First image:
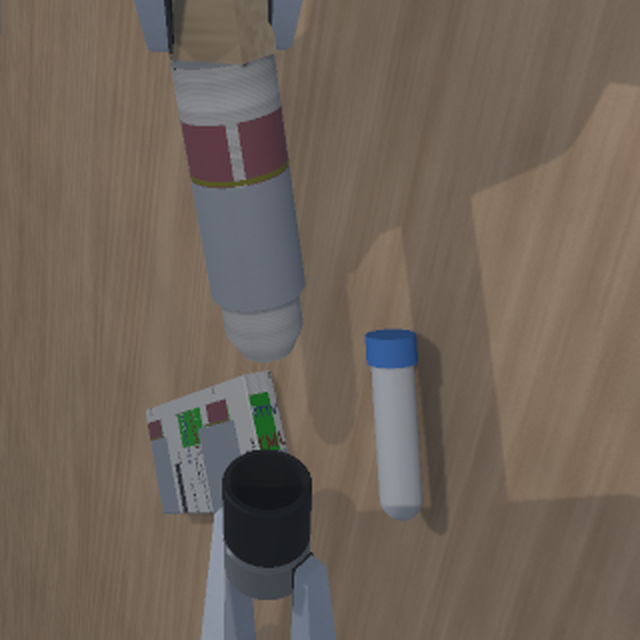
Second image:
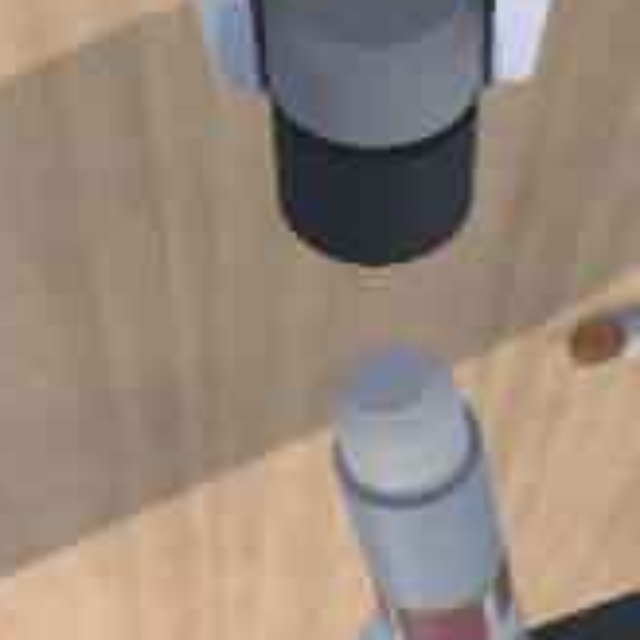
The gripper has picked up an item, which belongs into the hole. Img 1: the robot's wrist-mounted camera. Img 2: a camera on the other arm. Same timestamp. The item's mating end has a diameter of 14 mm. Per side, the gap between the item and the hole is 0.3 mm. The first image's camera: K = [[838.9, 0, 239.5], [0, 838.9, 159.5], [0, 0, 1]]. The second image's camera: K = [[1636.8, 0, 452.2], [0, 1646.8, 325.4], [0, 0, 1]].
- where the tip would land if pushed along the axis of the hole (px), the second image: [388, 183]
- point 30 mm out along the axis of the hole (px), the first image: [267, 353]
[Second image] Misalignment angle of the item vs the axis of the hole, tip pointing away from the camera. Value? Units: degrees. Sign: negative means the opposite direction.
2
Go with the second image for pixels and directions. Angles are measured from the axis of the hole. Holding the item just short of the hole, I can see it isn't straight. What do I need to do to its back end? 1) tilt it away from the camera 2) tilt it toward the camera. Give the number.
1
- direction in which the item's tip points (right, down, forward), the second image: [-0.13, -0.62, -0.77]
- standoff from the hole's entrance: 30 mm
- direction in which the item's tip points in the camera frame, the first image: [0.15, 0.94, 0.32]
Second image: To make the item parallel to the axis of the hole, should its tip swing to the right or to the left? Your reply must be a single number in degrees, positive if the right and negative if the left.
9
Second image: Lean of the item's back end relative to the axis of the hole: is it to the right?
yes
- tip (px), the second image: [388, 377]
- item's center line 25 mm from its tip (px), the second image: [423, 507]
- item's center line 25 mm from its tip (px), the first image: [247, 221]
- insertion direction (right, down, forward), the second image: [0.03, -0.61, -0.79]
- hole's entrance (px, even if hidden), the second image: [375, 193]
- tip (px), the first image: [267, 347]
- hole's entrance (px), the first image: [267, 480]
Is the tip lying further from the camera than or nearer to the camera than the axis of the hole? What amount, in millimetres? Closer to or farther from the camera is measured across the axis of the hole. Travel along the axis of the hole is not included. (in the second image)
1 mm further
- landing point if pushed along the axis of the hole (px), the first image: [267, 473]
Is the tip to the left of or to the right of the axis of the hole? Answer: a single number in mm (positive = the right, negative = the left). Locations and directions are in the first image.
0
